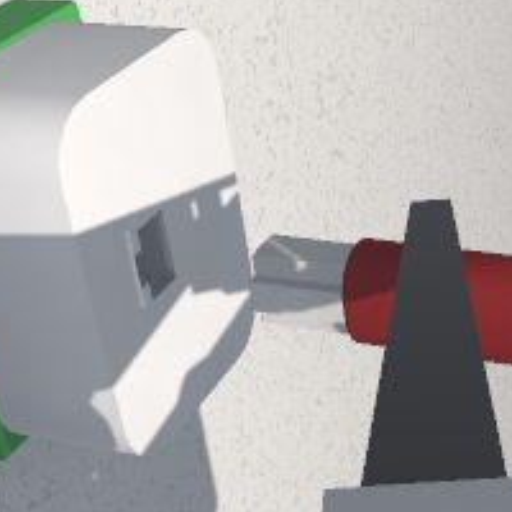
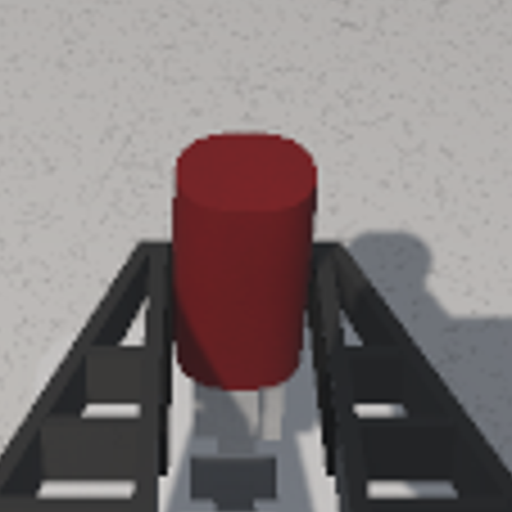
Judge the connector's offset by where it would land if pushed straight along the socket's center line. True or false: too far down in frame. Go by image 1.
True
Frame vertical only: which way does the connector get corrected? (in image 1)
Toward the top
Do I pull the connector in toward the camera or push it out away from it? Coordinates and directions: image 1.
Push it out away from the camera, 2.5 mm.
